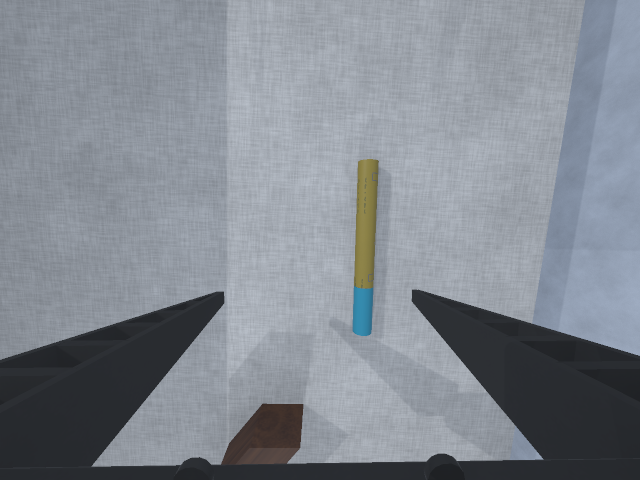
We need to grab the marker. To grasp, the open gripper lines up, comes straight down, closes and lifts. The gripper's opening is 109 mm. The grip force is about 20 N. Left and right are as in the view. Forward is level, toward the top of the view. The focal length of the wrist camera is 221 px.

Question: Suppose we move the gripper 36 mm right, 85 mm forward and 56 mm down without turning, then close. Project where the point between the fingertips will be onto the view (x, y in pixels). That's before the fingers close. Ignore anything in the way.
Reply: [363, 166]

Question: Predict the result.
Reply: It's held firmly, and lifts cleanly.
